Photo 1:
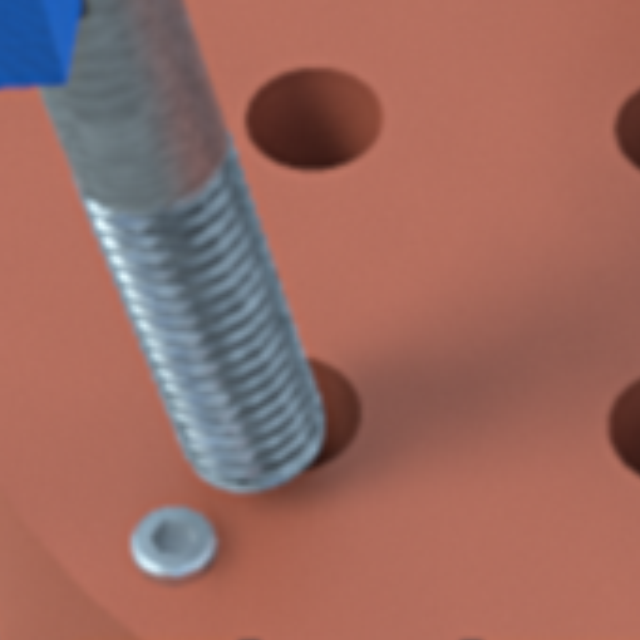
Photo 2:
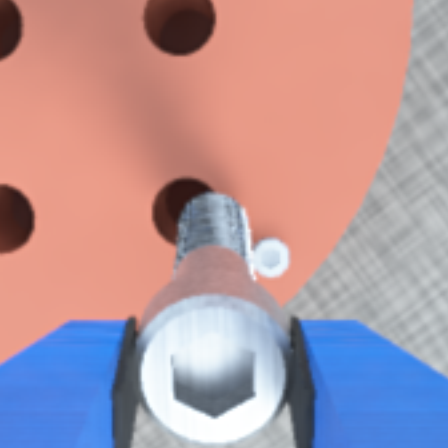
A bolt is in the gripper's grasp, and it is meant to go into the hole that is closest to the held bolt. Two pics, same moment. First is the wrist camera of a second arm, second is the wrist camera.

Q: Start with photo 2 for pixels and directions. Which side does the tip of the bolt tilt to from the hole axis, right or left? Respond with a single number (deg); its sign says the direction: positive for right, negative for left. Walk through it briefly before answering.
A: Tip at (213, 225)
50 mm back along its center line: (213, 319)
If it were straight, that would be at (206, 254)
The difference has a component of 6.9 px right
At about 7.78 px/mm, that's 6.9 / 7.78 = 0.9 mm
Its back end leans asin(0.9 / 50) = 1° that way, so its tip points left
So: -1
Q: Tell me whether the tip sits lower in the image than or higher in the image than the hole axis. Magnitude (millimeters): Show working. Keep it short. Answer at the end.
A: Tip at (213, 225), hole at (186, 213)
Gap along the axis ≈ 2.8 mm
Pushed straight in, it lands at (213, 224)
Its miss has a component of 11.6 px toward the bottom of the picture
Scale that way ≈ 5.77 px/mm
Offset = 11.6 / 5.77 = 2.0 mm
So: Lower, 2.0 mm
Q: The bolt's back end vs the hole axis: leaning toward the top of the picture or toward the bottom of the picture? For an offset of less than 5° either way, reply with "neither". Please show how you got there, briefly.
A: Tip at (213, 225)
50 mm back along its center line: (213, 319)
If it were straight, that would be at (206, 254)
The difference has a component of 65.2 px toward the bottom of the picture
At about 7.73 px/mm, that's 65.2 / 7.73 = 8.4 mm
Its back end leans asin(8.4 / 50) = 10° that way, so its tip points toward the top of the picture
So: Down
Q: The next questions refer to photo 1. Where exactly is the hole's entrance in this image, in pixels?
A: (287, 413)
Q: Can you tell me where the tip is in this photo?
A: (255, 436)
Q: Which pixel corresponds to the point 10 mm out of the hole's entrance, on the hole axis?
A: (282, 338)
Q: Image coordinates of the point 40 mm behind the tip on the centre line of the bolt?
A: (132, 103)
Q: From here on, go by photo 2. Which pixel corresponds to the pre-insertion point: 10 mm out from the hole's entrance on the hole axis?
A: (184, 216)
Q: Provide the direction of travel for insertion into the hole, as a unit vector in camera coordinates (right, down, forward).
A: [0.02, -0.18, 0.98]
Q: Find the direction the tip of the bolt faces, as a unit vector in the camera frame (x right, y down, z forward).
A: [0.00, -0.35, 0.94]
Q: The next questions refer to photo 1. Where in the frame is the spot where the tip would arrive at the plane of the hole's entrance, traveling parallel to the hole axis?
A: (257, 457)
